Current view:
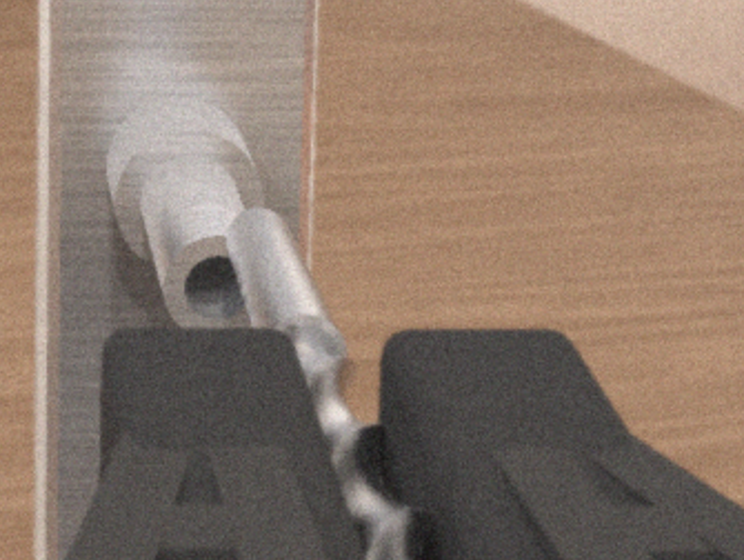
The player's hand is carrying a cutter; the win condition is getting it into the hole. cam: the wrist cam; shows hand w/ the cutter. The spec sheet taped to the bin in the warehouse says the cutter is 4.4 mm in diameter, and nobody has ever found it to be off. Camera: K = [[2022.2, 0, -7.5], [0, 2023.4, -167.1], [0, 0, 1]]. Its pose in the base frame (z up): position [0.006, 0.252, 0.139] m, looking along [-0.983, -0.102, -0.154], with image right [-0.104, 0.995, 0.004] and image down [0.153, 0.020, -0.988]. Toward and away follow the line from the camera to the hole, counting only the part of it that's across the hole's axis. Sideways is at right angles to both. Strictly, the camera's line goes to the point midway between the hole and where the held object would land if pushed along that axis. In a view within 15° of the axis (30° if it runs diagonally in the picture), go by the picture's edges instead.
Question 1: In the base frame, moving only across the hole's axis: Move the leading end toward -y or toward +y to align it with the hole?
-y

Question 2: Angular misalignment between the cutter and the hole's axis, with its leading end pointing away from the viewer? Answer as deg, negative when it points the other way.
+9

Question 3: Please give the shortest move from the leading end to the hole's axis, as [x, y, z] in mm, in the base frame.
[0.3, -2.4, -4.0]

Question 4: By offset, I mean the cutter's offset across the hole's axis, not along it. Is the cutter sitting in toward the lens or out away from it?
in

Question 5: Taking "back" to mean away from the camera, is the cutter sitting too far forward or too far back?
too far forward

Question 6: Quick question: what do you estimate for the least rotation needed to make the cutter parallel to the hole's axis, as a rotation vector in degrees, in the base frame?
[-1, 8, 3]

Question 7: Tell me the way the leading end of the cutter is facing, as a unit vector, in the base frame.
[-0.99, -0.06, -0.14]

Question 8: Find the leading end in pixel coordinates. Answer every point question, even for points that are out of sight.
(258, 239)

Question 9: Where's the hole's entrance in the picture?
(217, 288)

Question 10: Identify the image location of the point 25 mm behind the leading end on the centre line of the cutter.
(297, 335)

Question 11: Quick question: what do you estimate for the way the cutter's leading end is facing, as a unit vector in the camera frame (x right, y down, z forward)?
[0.04, -0.01, 1.00]

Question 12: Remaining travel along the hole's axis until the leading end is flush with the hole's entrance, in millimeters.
1.5 mm

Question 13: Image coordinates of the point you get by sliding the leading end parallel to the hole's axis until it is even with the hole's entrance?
(254, 231)

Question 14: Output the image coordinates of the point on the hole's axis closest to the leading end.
(220, 296)
